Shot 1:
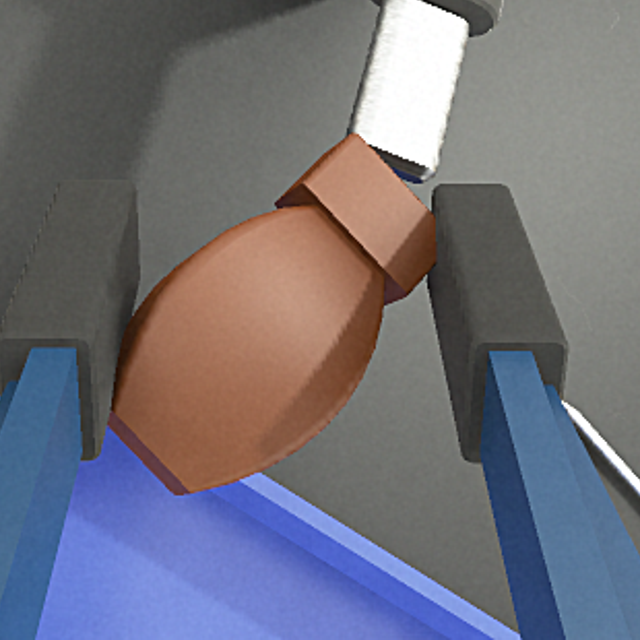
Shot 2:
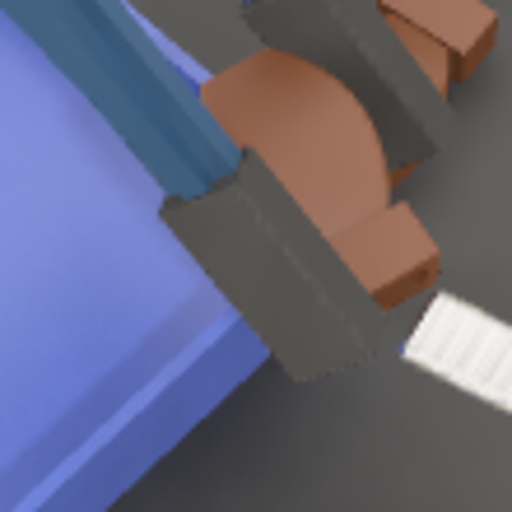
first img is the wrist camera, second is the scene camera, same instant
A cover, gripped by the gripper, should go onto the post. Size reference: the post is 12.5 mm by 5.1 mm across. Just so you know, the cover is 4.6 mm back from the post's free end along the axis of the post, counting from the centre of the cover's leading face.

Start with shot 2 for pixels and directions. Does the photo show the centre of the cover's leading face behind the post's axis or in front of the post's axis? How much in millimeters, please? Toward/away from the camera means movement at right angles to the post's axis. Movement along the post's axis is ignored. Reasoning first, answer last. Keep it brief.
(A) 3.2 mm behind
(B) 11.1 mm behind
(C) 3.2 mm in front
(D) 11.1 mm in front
Shot 2: leading end at (388, 295), post at (415, 322)
Shot 1: leading end at (389, 195), post at (387, 169)
Let g be the gap along the axis, d the offset away from shot 2's camera, and s the offset downward in shot 2
s ≈ -1.6 mm
In shot 2 it looks 5.2 mm out along the axis: 0.98 g - 0.2 d = 5.2
In shot 1 it looks 1.0 mm across the axis (right is positive): -0.68 d + 0.73 s = 1.0
Solving: g = 4.7 mm, d = -3.2 mm
Answer: C
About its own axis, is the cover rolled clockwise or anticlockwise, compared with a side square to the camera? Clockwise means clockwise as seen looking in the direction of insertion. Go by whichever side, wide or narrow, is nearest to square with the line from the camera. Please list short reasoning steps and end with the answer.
Across its leading end, its midline runs from (336, 325) to (440, 266)
Square to the camera, that would run from (338, 331) to (439, 260)
So it's rolled about 16° anticlockwise
Answer: anticlockwise
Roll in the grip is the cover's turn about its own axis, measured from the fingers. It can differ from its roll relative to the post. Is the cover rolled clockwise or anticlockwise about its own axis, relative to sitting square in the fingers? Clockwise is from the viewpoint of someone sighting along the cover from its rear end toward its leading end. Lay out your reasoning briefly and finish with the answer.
Across its leading end, its midline runs from (336, 325) to (440, 266)
Square in the fingers, that would run from (342, 310) to (434, 280)
So it's rolled about 26° clockwise
Answer: clockwise
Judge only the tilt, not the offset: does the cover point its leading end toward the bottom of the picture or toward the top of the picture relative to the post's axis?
down
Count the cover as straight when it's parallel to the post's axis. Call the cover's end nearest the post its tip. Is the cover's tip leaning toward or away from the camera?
It's leaning toward the camera.
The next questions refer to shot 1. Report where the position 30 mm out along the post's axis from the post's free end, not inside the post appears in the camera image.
(328, 404)
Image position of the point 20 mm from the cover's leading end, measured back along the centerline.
(281, 309)
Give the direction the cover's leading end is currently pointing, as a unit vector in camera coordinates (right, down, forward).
[0.64, -0.62, 0.45]
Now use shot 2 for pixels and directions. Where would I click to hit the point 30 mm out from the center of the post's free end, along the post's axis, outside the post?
(236, 230)
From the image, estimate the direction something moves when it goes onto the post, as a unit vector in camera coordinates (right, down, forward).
[0.86, 0.46, -0.21]
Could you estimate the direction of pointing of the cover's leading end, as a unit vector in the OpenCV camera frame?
[0.52, 0.79, -0.32]
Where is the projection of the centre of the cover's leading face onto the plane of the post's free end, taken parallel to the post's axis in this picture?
(416, 309)
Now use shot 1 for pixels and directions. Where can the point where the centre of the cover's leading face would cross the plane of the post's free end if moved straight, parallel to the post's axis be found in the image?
(398, 161)
